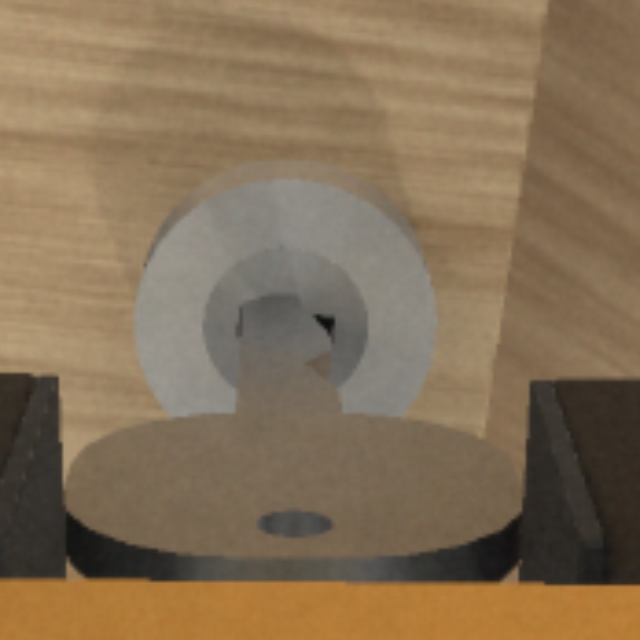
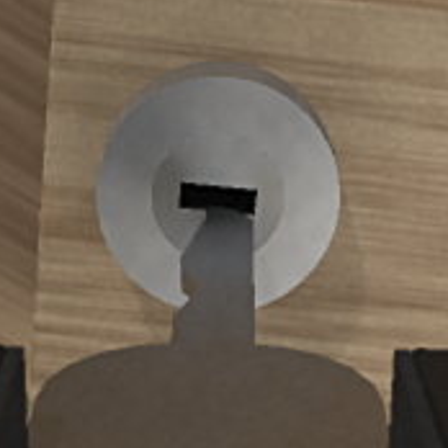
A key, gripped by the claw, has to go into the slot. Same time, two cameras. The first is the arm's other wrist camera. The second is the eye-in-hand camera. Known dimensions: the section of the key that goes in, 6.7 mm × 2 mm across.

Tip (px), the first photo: [286, 306]
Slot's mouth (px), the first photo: [285, 327]
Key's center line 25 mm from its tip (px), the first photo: [289, 399]
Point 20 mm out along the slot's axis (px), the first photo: [285, 415]
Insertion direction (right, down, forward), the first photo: [0.00, -0.37, 0.93]
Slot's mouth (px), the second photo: [217, 198]
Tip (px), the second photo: [217, 217]
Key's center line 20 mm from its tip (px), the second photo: [214, 297]
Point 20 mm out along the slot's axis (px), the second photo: [217, 265]
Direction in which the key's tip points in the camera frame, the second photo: [0.02, -0.45, 0.89]
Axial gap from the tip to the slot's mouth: 0.02 cm
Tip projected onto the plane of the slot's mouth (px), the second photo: [217, 216]
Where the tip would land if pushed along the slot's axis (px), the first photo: [286, 305]
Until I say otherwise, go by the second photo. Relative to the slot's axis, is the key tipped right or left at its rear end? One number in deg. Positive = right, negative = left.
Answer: -1
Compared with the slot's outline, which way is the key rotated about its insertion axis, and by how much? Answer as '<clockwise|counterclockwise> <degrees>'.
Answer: counterclockwise 6
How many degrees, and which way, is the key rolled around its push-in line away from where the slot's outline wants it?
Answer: 6° counterclockwise.
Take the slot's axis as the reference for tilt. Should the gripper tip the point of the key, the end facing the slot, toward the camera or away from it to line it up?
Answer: Away from it
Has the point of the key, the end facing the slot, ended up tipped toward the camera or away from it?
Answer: Toward the camera
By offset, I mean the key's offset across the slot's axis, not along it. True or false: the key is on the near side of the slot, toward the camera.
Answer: False
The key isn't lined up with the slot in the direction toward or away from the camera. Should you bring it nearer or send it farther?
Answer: Nearer
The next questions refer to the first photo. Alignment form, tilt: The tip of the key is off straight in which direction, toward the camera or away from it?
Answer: The tip is off straight by 3° away from the camera.
